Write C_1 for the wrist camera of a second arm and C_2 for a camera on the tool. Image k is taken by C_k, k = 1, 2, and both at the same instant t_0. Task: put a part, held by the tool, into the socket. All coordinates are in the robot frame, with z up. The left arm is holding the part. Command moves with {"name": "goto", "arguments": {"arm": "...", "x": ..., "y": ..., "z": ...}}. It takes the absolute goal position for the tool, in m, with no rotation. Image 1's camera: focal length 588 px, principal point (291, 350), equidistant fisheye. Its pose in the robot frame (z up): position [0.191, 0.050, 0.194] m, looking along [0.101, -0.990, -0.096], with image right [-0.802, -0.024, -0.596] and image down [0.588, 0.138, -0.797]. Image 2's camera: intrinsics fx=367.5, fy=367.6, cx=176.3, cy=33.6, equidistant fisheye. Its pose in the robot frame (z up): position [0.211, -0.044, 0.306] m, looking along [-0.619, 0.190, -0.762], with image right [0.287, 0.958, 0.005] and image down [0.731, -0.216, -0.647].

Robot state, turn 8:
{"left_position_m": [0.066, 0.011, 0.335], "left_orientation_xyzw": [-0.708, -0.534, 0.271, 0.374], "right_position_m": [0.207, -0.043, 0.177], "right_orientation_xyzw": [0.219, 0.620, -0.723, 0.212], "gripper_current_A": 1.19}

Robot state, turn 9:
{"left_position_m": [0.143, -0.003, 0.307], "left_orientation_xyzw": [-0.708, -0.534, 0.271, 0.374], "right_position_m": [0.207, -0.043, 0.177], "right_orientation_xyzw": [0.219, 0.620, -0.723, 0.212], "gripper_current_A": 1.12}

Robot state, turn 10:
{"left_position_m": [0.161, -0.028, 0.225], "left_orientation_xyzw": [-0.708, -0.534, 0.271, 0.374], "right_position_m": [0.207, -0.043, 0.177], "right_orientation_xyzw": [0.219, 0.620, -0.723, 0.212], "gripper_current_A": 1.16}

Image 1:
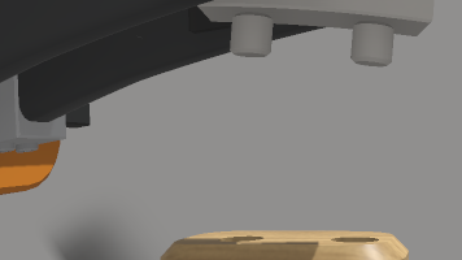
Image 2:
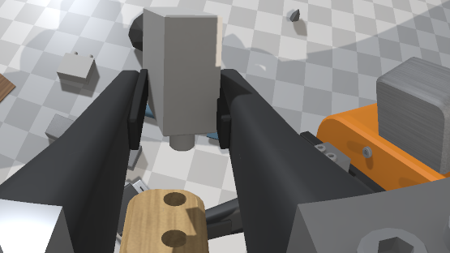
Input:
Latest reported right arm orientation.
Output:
[0.219, 0.620, -0.723, 0.212]
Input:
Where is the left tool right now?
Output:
[0.161, -0.028, 0.225]
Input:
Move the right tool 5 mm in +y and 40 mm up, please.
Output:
{"name": "goto", "arguments": {"arm": "right", "x": 0.207, "y": -0.038, "z": 0.217}}
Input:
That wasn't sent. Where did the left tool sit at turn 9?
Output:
[0.143, -0.003, 0.307]
